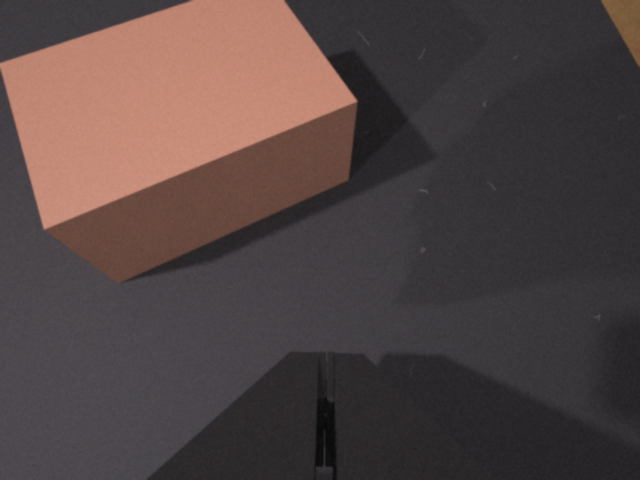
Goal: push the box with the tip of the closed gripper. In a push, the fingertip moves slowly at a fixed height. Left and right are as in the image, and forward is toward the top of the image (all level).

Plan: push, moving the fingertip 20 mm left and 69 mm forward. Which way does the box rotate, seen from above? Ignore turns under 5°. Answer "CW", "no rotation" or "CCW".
CCW

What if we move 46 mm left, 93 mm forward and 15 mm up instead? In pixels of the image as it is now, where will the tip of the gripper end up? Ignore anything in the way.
[155, 18]
